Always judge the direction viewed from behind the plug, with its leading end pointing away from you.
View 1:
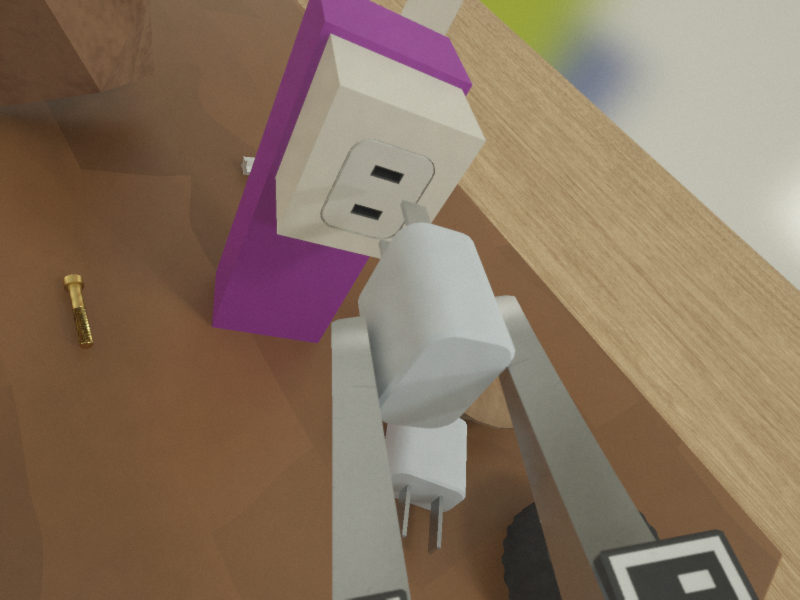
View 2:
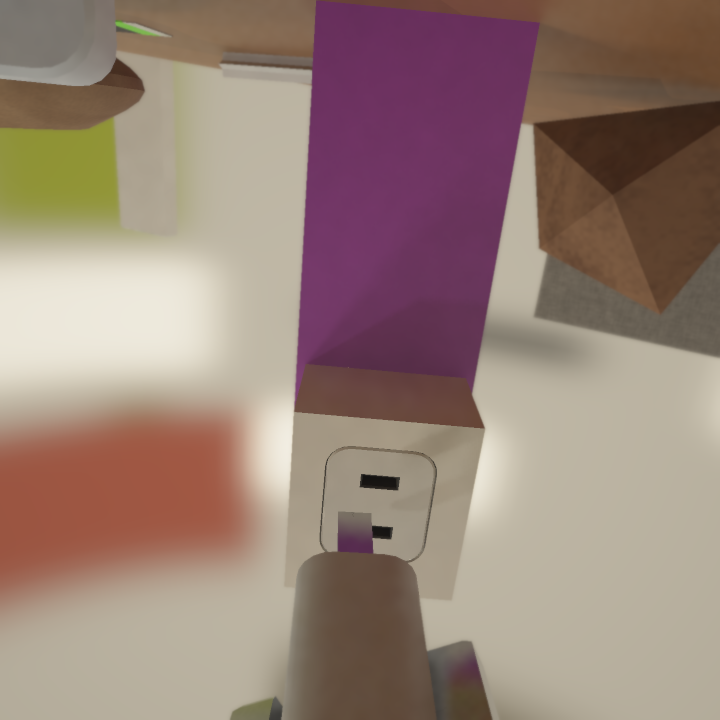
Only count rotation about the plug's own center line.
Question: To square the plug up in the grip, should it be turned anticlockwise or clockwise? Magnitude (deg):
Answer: 27.9 degrees anticlockwise
